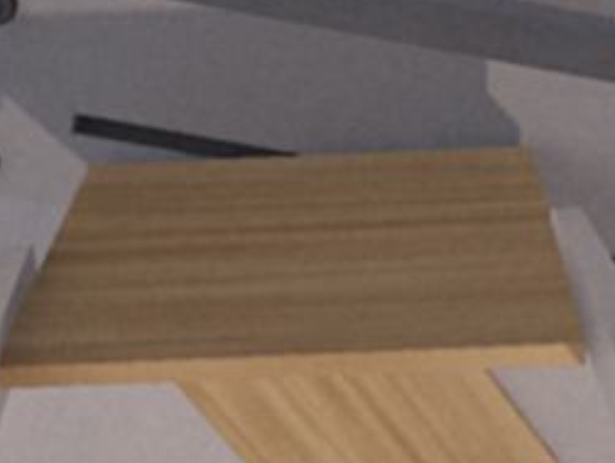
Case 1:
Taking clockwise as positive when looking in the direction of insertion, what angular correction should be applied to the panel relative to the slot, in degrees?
14°

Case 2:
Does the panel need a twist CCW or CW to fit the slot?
It needs a 14° twist CW.

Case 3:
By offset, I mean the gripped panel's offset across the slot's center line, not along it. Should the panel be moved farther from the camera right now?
Yes

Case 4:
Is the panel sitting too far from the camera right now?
No

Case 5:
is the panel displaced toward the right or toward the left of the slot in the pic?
toward the right

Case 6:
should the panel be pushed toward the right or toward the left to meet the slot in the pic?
toward the left

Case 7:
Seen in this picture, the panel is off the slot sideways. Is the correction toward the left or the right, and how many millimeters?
Toward the left, 3.0 mm
